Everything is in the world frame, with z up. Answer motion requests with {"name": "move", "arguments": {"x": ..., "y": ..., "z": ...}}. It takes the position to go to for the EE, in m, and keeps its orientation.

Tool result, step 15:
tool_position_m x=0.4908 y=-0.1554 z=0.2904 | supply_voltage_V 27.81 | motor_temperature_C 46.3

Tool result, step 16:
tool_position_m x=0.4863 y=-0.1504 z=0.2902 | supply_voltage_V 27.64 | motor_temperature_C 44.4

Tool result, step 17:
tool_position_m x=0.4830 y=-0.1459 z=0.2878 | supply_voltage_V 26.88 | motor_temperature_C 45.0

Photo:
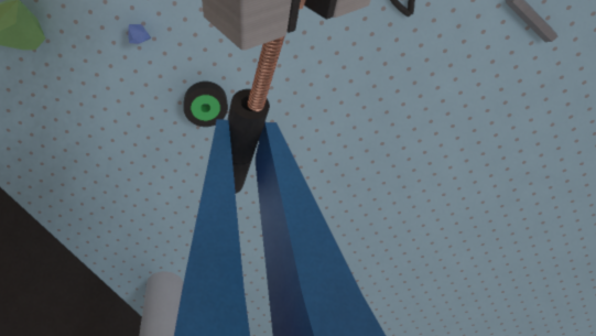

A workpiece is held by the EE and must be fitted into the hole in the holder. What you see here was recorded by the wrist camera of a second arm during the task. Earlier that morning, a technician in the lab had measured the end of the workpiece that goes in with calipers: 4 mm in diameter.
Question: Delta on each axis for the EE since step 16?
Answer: x=-0.0033 y=0.0045 z=-0.0024
